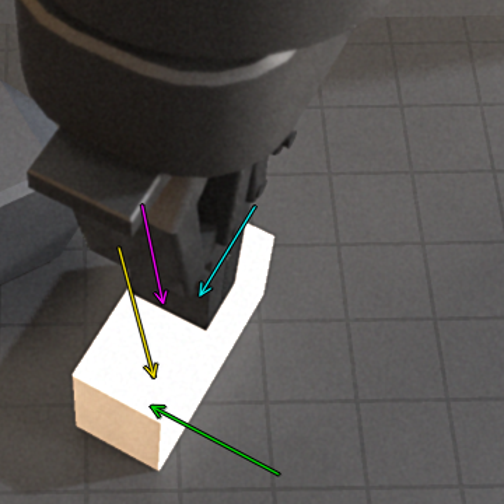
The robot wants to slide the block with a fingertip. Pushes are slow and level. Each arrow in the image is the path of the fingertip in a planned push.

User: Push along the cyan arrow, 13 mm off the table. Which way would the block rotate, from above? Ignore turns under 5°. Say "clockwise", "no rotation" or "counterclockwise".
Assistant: no rotation
